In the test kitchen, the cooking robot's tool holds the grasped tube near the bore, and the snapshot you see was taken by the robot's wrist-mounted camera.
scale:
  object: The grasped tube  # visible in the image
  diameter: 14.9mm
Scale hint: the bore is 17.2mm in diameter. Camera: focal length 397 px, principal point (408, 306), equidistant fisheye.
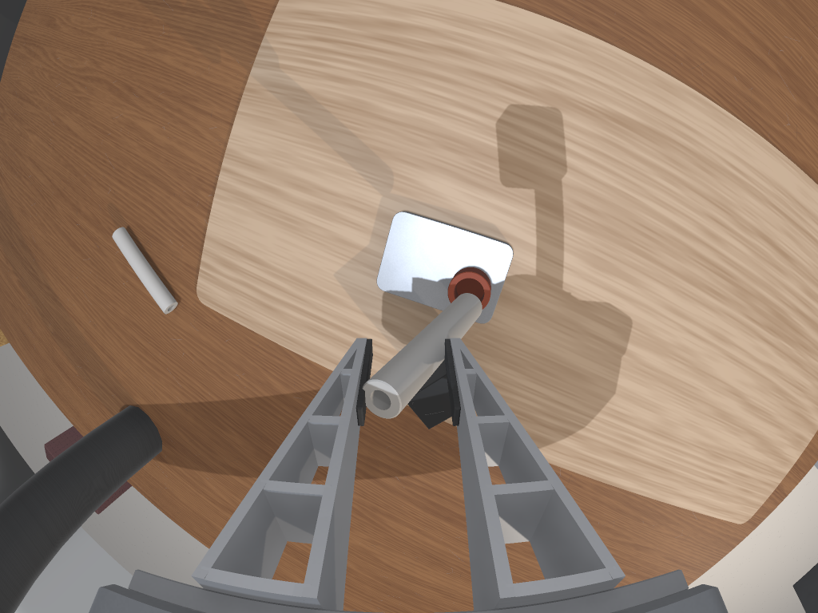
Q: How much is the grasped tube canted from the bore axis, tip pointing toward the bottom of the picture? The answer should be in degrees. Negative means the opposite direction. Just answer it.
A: -5
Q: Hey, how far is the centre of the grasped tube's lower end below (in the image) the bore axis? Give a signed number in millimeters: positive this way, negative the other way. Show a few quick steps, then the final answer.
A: Tip at (468, 306), bore at (469, 293)
Gap along the axis ≈ 18.4 mm
Pushed straight in, it lands at (470, 298)
Its miss has a component of 4.7 px toward the bottom of the picture
Scale that way ≈ 1.73 px/mm
Offset = 4.7 / 1.73 = 2.7 mm
So: 2.7
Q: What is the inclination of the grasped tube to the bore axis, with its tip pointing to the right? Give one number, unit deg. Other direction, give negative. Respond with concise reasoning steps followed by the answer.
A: Tip at (468, 306)
50 mm back along its center line: (431, 347)
If it were straight, that would be at (458, 340)
The difference has a component of 27.8 px to the left
At about 2.47 px/mm, that's 27.8 / 2.47 = 11.3 mm
Its tail end leans asin(11.3 / 50) = 13° that way, so its tip points to the right
So: 13
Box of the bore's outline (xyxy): [453, 278, 484, 307]
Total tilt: 14°
